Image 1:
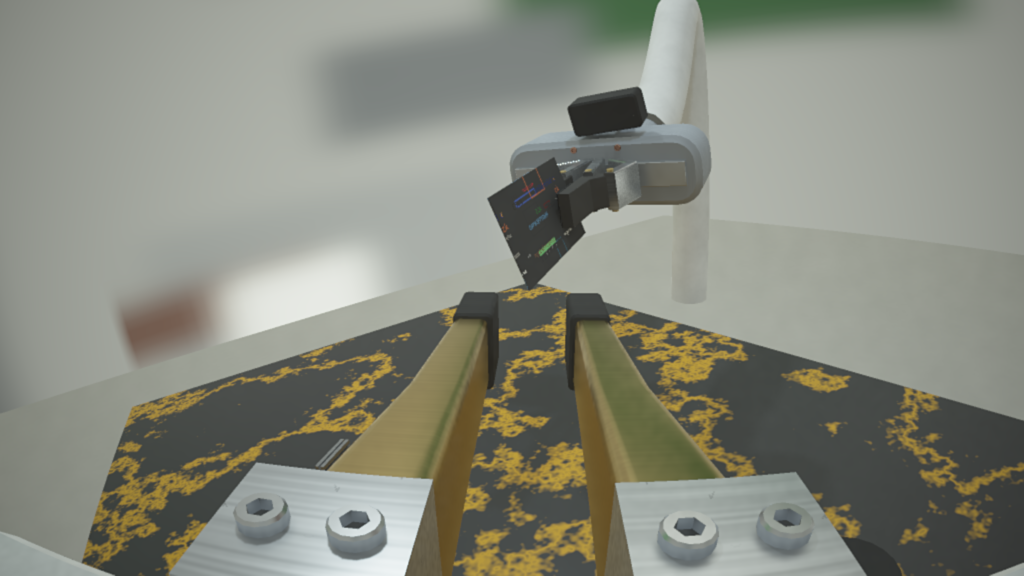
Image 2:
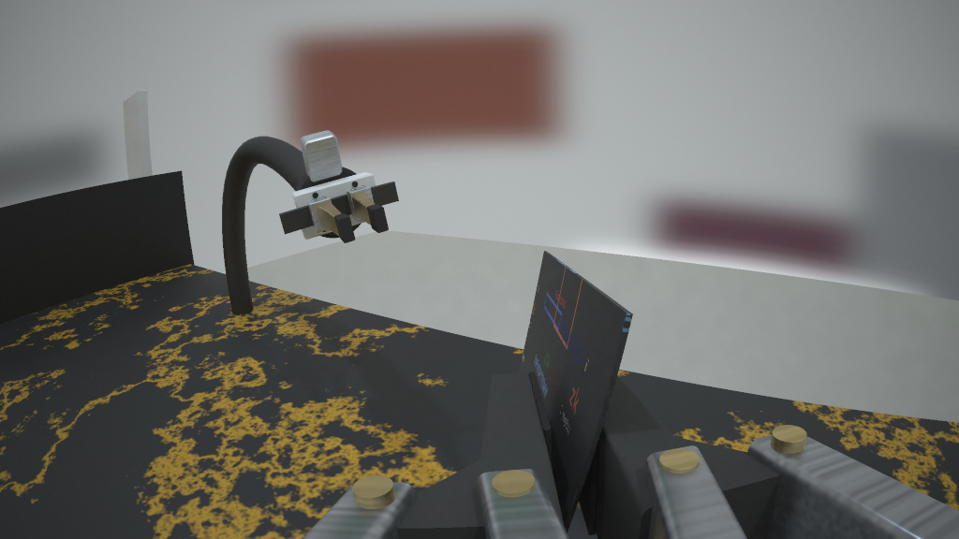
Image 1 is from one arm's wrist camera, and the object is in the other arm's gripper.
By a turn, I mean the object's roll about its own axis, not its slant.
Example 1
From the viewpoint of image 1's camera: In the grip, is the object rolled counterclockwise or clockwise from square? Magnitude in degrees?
counterclockwise, 15°
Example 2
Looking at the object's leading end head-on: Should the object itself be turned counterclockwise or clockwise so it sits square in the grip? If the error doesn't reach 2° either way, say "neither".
clockwise
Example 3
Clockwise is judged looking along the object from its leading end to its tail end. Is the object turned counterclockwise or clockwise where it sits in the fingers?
counterclockwise
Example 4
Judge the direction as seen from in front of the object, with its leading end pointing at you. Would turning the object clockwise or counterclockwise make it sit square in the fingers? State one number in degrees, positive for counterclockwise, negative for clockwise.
-15
